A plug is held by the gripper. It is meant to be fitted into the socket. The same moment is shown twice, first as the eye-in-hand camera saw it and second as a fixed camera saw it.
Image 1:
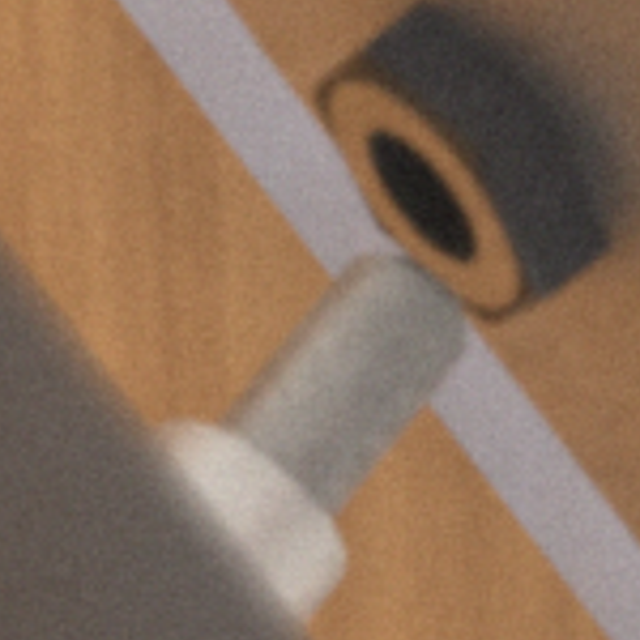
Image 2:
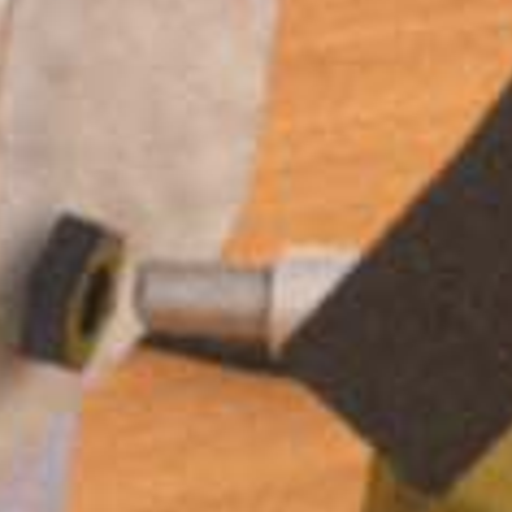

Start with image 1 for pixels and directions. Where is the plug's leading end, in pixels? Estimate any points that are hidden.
[420, 292]

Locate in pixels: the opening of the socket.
[423, 196]

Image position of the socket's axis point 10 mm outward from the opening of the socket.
[221, 353]

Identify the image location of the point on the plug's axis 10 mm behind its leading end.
[265, 483]

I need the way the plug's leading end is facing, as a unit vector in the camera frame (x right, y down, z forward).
[0.53, -0.72, 0.44]

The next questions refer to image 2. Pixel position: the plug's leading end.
[138, 292]

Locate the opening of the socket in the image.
[94, 300]

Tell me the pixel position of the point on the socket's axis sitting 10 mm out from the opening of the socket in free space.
[214, 335]

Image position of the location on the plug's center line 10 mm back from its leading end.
[267, 300]

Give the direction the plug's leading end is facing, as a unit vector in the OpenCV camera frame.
[-0.95, -0.08, 0.31]

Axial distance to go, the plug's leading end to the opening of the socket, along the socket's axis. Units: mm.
2.5 mm

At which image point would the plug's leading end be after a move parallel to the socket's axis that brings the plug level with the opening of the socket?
[108, 284]

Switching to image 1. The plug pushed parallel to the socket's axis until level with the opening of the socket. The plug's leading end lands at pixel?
[469, 253]

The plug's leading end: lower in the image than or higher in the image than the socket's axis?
Lower

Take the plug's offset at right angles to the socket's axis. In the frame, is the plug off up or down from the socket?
down

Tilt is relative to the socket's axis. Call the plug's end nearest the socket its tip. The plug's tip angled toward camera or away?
away

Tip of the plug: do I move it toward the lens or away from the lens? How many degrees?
Toward the lens, 8°

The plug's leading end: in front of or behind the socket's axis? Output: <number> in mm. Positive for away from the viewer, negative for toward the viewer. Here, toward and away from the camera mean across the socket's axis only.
-0.1

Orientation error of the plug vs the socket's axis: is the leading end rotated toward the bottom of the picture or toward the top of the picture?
Up

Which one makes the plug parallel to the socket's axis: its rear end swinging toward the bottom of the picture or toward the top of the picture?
Up
